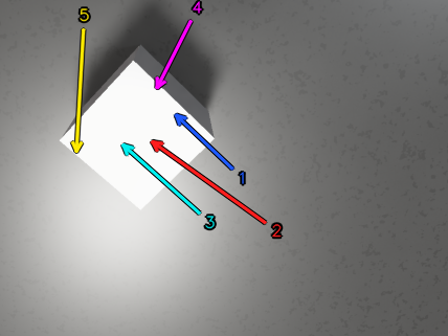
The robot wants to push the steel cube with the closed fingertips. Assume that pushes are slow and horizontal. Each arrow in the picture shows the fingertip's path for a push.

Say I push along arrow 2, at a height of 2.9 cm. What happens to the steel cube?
It slides along with almost no turn.
